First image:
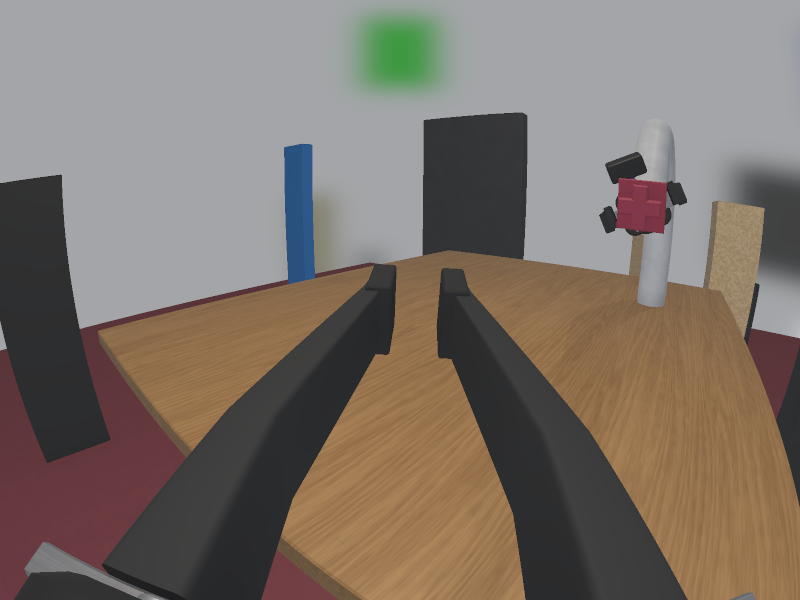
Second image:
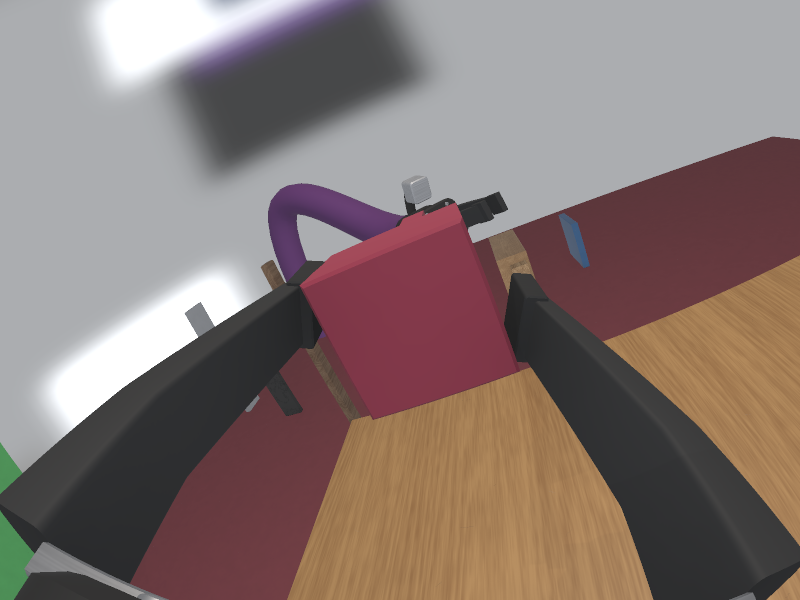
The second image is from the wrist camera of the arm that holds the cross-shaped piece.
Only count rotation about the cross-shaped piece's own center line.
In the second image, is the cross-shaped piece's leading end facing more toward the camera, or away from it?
away

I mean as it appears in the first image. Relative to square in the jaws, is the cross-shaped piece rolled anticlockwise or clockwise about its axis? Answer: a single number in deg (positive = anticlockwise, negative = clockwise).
-26

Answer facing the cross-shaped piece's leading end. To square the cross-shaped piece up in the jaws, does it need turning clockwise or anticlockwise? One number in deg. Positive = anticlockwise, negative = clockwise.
26

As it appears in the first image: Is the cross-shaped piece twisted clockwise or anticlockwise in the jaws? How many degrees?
clockwise, 26°

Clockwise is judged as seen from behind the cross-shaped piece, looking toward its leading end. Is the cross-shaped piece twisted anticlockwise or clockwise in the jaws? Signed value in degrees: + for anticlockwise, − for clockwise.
26
